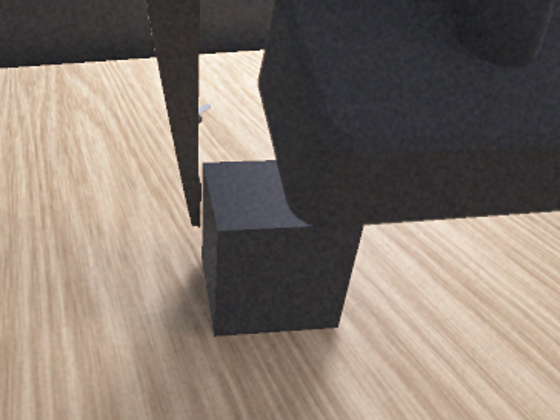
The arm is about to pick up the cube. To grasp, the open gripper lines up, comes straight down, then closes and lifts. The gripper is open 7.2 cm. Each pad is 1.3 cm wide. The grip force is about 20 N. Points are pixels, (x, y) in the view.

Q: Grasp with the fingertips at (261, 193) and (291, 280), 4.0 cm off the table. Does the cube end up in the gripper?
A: Yes.
